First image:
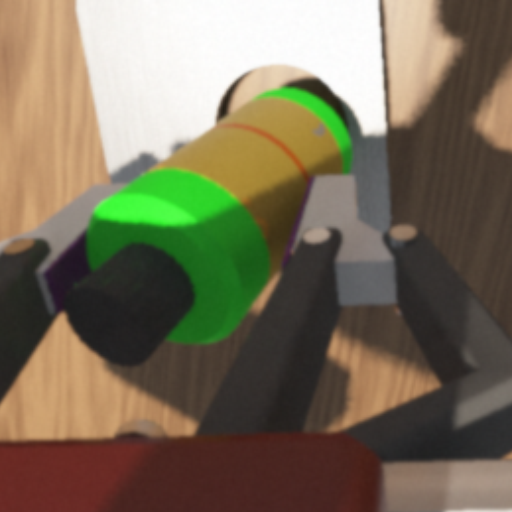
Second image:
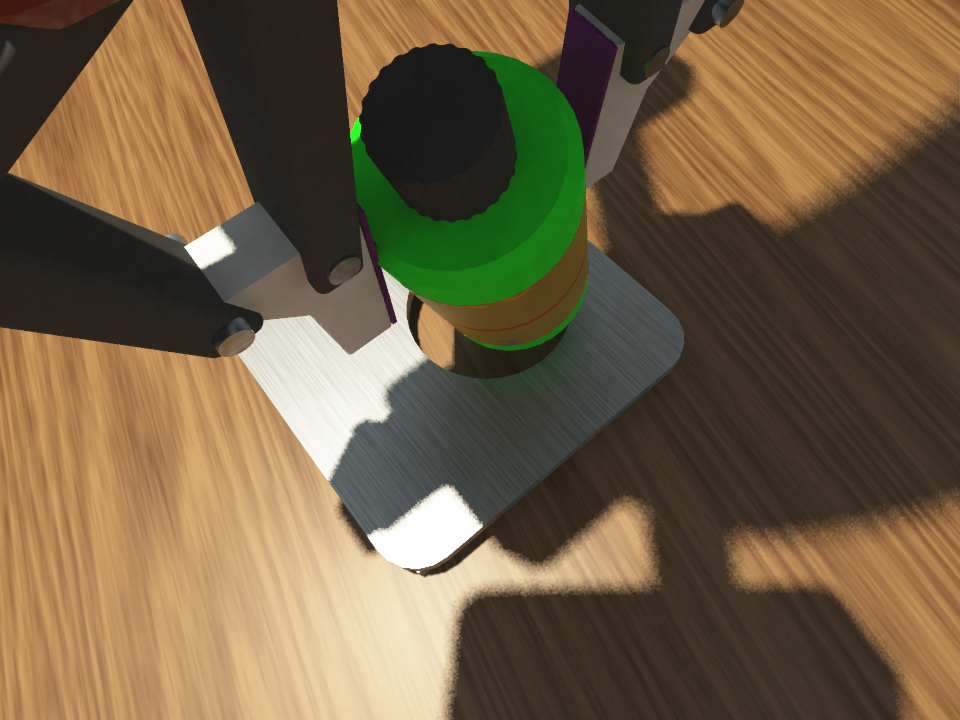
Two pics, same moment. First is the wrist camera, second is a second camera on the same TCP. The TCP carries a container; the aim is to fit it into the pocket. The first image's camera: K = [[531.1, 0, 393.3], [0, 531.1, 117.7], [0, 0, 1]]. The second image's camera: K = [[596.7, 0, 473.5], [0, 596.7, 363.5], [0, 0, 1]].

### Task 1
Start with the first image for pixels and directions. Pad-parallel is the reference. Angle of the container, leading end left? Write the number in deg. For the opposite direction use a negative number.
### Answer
-17
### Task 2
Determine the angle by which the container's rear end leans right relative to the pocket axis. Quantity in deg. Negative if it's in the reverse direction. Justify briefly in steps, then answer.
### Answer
Leading end at (297, 142)
50 mm back along its center line: (184, 252)
If it were straight, that would be at (247, 218)
The difference has a component of 71.4 px left
At about 5.12 px/mm, that's 71.4 / 5.12 = 13.9 mm
Its rear end leans asin(13.9 / 50) = 16° that way, so its leading end points right
Answer: -16
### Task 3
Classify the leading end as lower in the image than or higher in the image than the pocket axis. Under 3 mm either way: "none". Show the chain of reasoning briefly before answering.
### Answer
Leading end at (297, 142), pocket at (281, 129)
Gap along the axis ≈ 7.3 mm
Pushed straight in, it lands at (302, 135)
Its miss has a component of 5.9 px down in the image
Scale that way ≈ 3.28 px/mm
Offset = 5.9 / 3.28 = 1.8 mm
Answer: none
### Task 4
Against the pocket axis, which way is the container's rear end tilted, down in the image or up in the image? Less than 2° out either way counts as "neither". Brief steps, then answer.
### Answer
Leading end at (297, 142)
50 mm back along its center line: (184, 252)
If it were straight, that would be at (247, 218)
The difference has a component of 41.1 px down in the image
At about 4.74 px/mm, that's 41.1 / 4.74 = 8.7 mm
Its rear end leans asin(8.7 / 50) = 10° that way, so its leading end points up in the image
Answer: Down
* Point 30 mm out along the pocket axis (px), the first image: (253, 162)
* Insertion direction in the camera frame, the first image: [0.01, -0.24, 0.97]
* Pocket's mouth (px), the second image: (488, 303)
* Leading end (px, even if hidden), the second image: (512, 277)
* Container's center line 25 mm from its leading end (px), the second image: (494, 242)
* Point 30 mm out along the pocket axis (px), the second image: (479, 222)
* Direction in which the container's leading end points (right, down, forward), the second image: [0.20, 0.13, 0.97]
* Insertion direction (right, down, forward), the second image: [0.08, 0.43, 0.90]
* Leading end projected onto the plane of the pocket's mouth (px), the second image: (512, 294)
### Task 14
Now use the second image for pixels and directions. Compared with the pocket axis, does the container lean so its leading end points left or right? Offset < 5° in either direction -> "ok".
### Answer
Right
